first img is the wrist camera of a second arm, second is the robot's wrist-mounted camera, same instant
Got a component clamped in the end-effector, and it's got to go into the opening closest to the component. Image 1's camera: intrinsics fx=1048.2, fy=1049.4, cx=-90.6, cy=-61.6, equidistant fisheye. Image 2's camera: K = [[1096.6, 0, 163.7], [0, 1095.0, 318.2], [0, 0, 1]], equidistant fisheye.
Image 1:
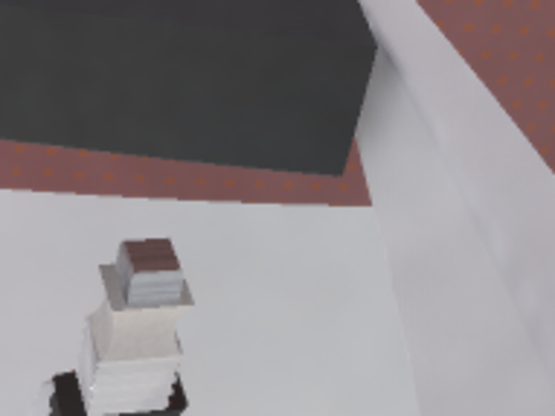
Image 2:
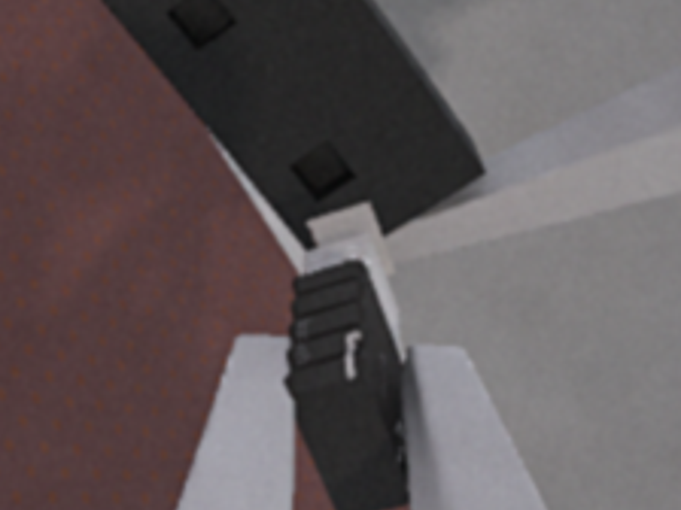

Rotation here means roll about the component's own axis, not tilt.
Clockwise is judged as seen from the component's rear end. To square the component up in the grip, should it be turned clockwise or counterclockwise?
Clockwise

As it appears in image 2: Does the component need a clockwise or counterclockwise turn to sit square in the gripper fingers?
Clockwise

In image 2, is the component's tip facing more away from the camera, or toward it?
Away

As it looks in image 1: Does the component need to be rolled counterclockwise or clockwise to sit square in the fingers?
Counterclockwise
